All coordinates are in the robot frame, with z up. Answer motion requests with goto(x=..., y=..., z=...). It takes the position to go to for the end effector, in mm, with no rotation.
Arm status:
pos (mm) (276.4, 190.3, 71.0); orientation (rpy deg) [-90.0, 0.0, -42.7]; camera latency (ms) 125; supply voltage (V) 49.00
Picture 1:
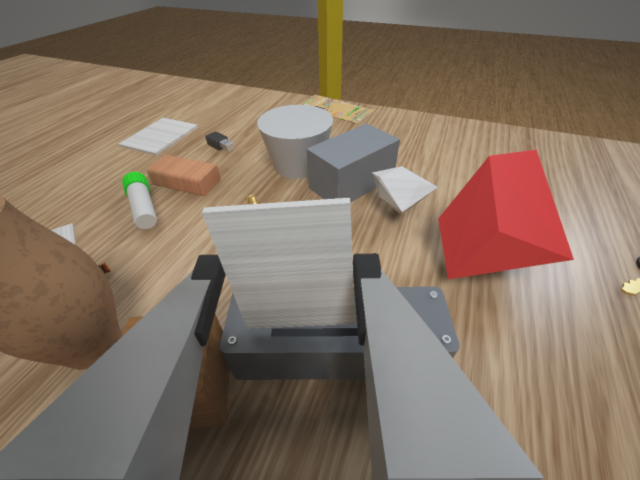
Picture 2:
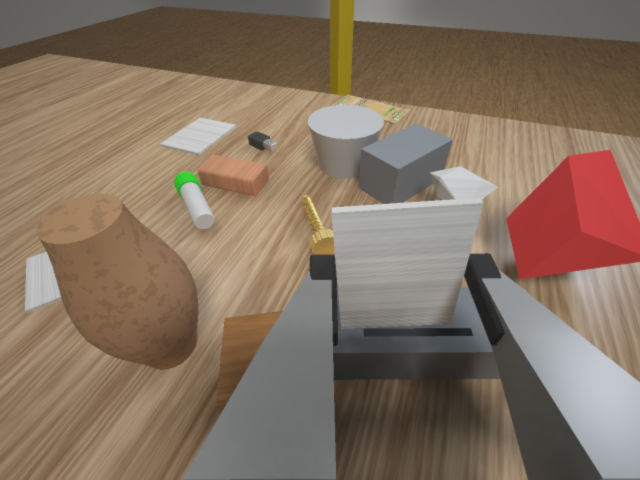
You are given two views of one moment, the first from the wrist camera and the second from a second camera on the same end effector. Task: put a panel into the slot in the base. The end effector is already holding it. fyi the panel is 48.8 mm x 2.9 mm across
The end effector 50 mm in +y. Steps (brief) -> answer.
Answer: Now at (276.4, 190.3, 71.0)
Move by (0.0, 50.0, 0.0)
x: 276.4 + 0.0 = 276.4
y: 190.3 + 50.0 = 240.3
z: 71.0 + 0.0 = 71.0
=> goto(x=276.4, y=240.3, z=71.0)

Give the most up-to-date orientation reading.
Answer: [-90.0, 0.0, -42.7]

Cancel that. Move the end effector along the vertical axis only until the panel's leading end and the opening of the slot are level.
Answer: goto(x=276.4, y=190.3, z=65.5)
